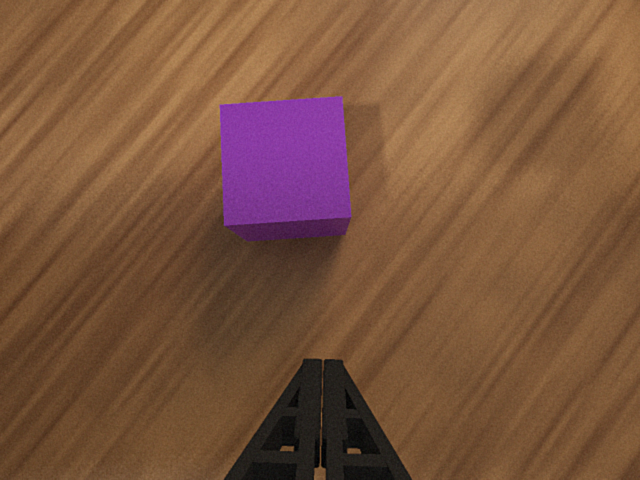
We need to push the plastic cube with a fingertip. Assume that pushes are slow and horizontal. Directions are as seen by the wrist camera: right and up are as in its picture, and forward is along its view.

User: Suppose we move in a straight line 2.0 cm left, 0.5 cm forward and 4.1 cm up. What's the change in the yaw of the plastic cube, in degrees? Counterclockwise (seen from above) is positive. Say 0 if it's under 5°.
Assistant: -17

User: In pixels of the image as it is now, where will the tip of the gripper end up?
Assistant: (248, 212)

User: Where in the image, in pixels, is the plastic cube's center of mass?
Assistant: (289, 176)
